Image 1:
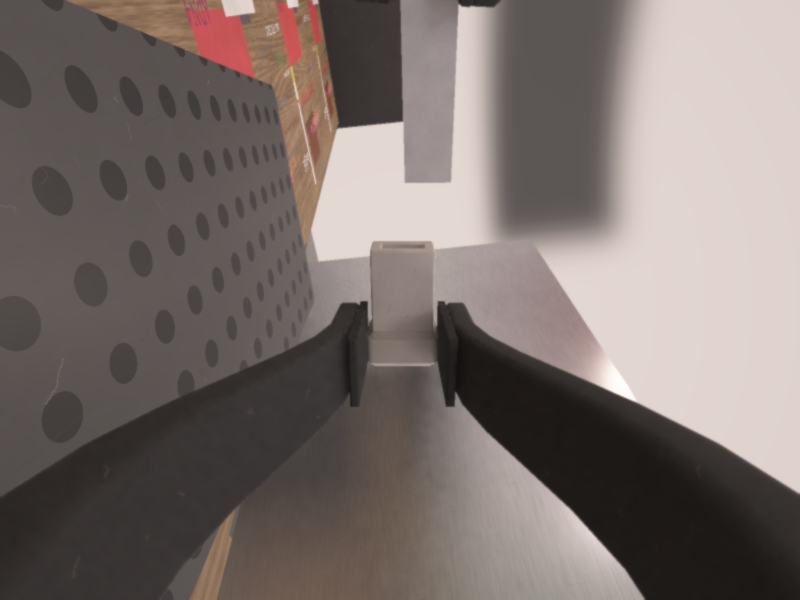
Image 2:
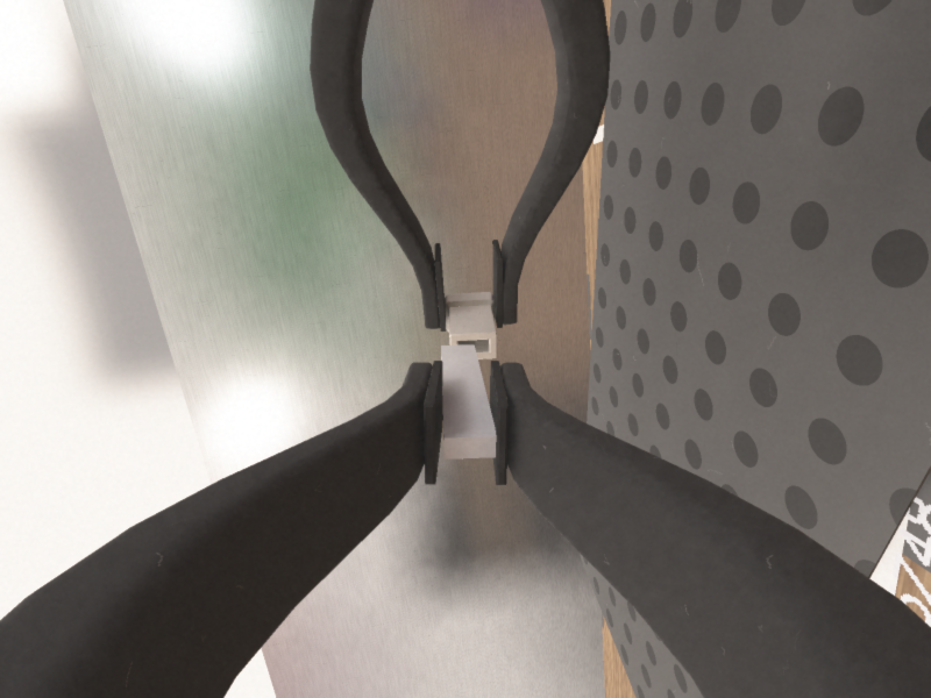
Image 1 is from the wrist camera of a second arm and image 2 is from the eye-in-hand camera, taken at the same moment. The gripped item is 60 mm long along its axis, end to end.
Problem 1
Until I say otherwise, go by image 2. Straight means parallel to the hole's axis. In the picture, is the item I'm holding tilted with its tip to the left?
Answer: Yes
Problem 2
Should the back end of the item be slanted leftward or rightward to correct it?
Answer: It should be slanted leftward.
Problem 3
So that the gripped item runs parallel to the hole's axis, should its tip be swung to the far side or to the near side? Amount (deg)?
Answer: near side, 12.2°
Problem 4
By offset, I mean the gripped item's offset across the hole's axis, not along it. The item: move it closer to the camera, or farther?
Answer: Farther
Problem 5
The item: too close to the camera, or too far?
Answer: Too close
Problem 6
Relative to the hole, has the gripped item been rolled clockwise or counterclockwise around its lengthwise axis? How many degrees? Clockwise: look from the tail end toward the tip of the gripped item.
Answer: clockwise, 2.9°
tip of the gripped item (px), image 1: (427, 179)
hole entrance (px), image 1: (402, 245)
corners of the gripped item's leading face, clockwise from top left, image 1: (405, 176), (450, 176), (451, 182), (404, 183)
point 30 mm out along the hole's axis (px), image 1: (402, 121)
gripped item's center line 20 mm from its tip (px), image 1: (428, 80)
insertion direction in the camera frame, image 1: [0.00, 0.92, 0.38]
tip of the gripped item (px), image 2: (457, 352)
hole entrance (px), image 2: (473, 347)
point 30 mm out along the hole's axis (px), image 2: (479, 396)
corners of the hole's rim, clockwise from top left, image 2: (458, 341), (489, 339), (489, 352), (458, 354)
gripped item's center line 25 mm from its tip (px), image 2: (461, 381)
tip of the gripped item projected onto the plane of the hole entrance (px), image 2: (456, 326)
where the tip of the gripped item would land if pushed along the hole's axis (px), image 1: (426, 254)
